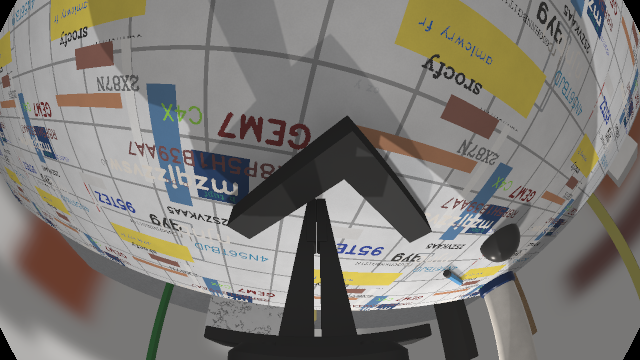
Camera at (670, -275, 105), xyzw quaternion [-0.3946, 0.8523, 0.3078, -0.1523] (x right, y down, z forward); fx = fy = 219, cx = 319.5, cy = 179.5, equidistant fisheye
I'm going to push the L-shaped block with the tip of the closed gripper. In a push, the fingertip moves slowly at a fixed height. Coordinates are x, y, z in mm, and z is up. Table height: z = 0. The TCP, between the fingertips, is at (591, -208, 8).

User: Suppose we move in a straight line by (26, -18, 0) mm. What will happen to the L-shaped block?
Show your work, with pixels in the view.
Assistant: The push goes from (316, 205) to (310, 166).
In the view, it goes mostly up.
The center of mass is at (340, 194).
The push's line passes left of the center of mass.
Pushing up, left of the center of mass, turns it clockwise.
Answer: It slides, and turns clockwise by about 20° (seen from above).
